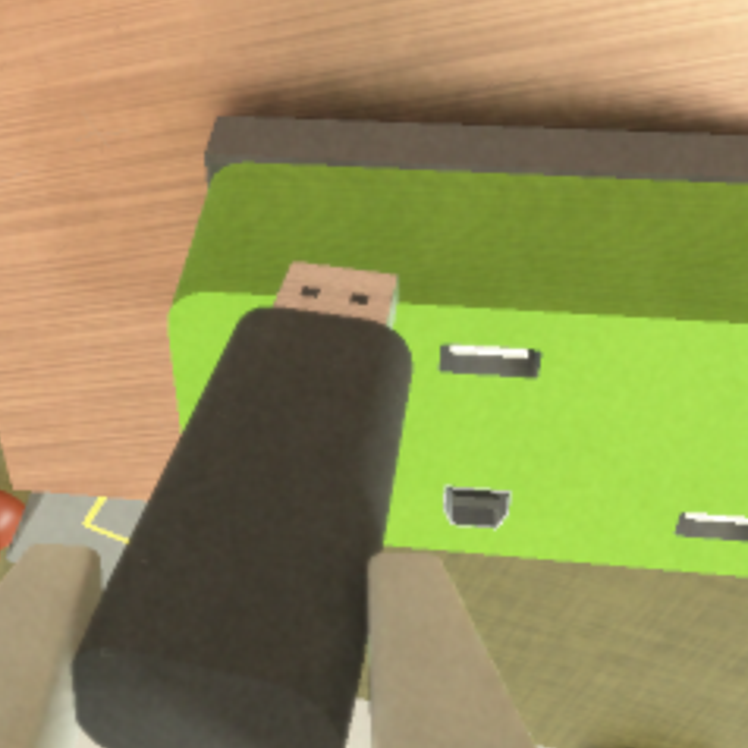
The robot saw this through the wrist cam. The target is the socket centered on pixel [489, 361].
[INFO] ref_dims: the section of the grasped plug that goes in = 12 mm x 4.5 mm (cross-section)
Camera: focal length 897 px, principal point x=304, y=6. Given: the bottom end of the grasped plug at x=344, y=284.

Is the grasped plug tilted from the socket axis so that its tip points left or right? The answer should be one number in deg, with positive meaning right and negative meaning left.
6

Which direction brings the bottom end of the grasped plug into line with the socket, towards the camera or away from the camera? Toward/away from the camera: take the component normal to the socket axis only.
away

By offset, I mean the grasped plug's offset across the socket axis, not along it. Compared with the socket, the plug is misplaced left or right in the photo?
Left

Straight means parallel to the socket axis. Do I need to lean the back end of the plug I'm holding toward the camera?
No.

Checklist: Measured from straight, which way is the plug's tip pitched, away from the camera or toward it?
The tip is pitched 12° away from the camera.

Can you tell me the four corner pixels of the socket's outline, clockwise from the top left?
x=440, y=343, x=542, y=350, x=538, y=378, x=438, y=372

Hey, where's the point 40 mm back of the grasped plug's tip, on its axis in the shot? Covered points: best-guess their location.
x=241, y=598

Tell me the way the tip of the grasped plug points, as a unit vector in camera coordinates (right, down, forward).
[0.22, -0.26, 0.94]

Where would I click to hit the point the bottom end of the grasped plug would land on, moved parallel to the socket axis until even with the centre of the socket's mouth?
x=348, y=238

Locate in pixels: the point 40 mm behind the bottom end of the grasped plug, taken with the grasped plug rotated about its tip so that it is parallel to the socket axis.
x=307, y=685
